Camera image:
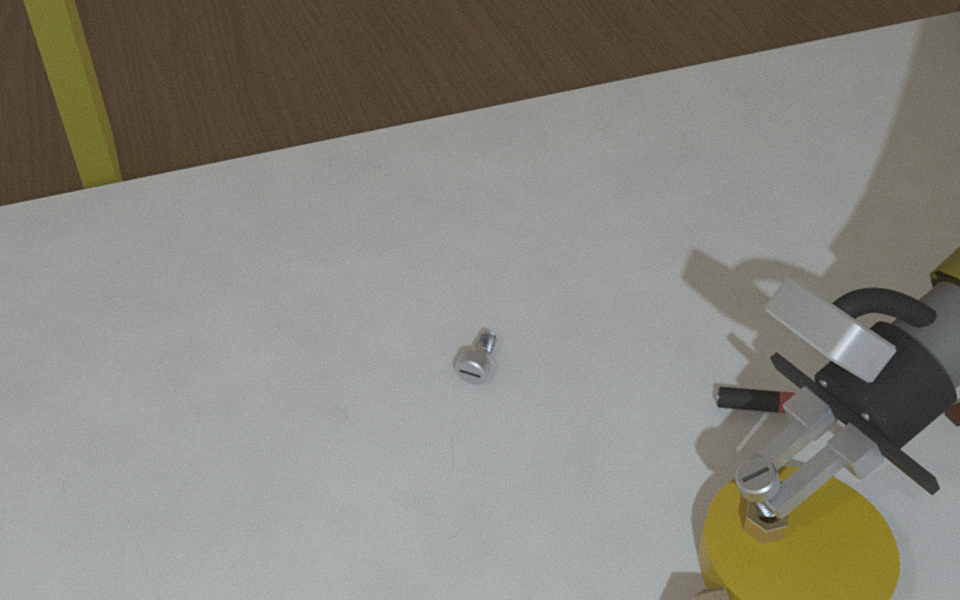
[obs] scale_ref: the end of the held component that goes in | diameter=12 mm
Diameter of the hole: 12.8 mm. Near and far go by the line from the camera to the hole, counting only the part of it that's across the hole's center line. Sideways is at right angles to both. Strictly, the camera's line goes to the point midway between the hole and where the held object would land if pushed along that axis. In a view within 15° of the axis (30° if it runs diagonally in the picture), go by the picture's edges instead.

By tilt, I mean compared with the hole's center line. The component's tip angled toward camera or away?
away
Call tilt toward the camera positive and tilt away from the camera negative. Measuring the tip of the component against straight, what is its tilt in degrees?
-12°
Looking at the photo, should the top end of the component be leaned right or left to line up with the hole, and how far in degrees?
Right, 19°
